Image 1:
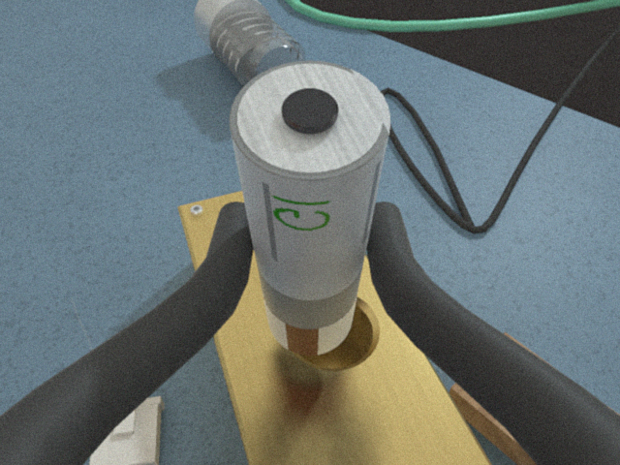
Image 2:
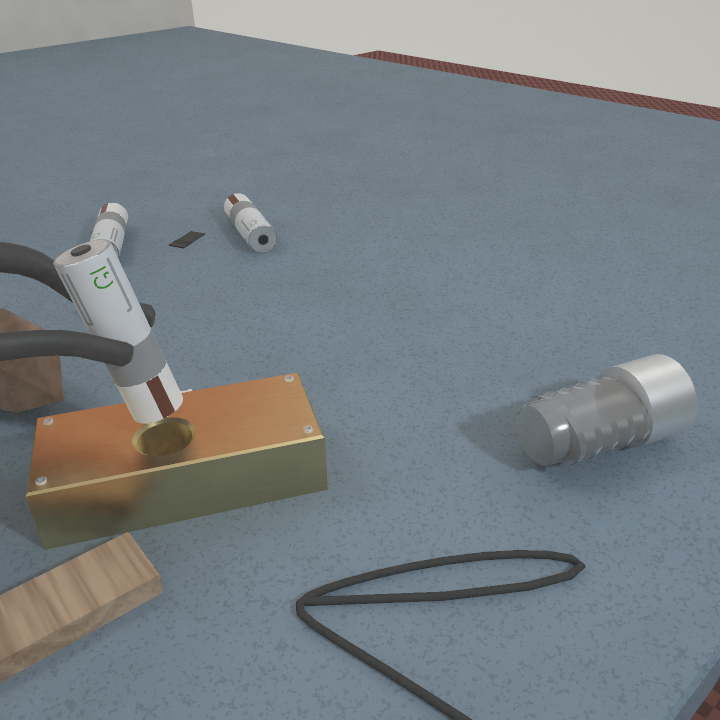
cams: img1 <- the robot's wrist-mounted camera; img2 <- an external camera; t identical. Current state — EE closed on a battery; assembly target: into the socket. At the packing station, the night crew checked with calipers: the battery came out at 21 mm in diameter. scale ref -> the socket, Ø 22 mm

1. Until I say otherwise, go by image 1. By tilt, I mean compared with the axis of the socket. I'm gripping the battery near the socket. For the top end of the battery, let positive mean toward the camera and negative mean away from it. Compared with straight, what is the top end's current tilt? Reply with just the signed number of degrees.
13
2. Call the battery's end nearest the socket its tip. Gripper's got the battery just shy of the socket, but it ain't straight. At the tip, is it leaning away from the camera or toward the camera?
Away
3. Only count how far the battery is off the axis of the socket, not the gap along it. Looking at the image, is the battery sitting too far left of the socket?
Yes
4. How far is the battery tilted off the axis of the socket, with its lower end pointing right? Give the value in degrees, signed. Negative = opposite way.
-1
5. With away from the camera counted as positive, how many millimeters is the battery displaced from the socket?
-2.6 mm
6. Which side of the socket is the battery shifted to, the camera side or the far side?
The camera side, 2.6 mm.
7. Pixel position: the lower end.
(310, 314)
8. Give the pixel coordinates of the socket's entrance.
(332, 327)
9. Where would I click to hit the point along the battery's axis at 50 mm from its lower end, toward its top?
(310, 200)
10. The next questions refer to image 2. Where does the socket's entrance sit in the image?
(164, 436)
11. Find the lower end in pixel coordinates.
(158, 407)
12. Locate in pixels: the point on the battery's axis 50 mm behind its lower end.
(105, 300)
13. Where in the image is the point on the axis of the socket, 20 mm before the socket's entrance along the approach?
(155, 395)
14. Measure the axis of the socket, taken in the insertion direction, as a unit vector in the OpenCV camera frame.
[0.02, 0.84, 0.54]
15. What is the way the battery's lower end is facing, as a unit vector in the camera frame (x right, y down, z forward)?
[0.25, 0.82, 0.52]
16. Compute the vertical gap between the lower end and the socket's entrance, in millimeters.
9.8 mm
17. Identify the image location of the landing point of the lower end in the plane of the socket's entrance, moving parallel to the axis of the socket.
(162, 427)
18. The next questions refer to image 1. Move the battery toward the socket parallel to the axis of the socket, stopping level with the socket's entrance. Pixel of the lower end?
(310, 335)
